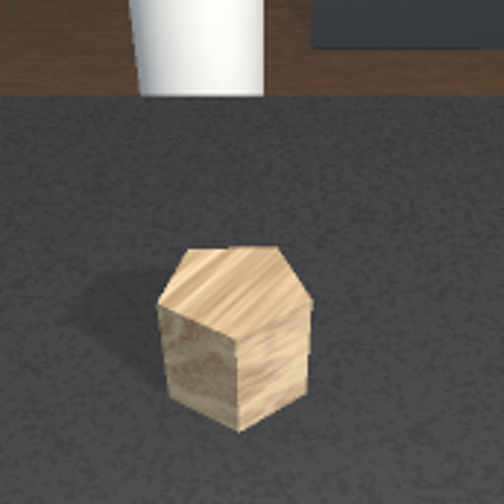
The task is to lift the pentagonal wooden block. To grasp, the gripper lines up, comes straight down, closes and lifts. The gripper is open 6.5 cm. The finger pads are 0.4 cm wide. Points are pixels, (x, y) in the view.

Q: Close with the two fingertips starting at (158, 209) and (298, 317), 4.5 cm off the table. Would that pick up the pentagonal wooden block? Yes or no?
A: No
